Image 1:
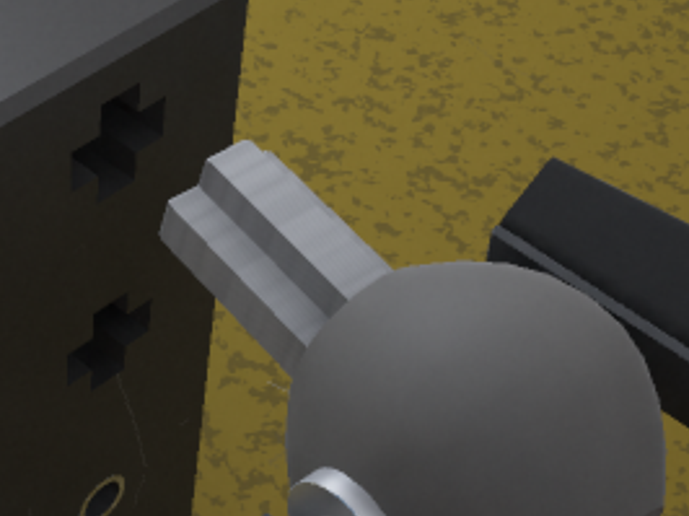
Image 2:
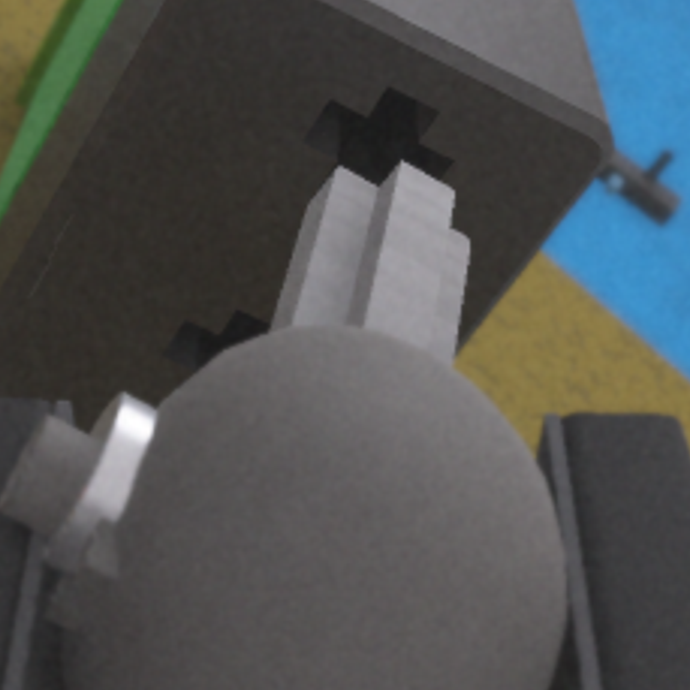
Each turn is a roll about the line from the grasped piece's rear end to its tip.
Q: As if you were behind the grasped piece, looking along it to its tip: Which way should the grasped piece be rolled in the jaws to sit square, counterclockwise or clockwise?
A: counterclockwise
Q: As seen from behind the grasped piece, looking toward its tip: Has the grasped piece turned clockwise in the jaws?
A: yes
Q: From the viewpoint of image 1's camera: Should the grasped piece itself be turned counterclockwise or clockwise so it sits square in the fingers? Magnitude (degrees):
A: 27° counterclockwise
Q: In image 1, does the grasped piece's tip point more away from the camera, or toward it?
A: away
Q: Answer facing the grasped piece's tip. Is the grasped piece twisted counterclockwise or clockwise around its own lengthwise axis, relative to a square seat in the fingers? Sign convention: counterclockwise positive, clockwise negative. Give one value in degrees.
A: 27
